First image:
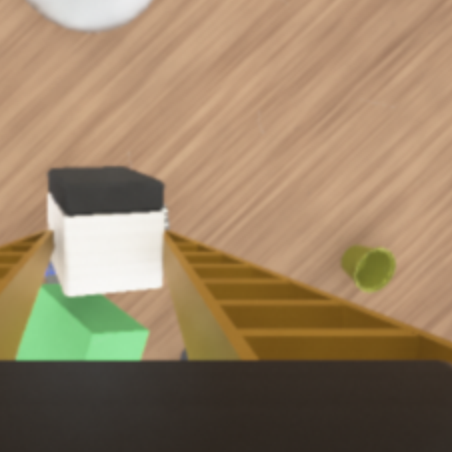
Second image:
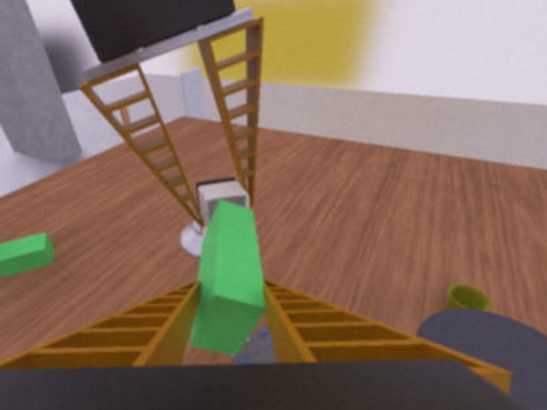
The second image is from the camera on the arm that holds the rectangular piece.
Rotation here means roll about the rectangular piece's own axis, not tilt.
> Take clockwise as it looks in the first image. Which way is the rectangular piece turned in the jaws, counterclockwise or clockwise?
Counterclockwise
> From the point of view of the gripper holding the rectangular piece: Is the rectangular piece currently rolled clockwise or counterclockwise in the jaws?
Clockwise
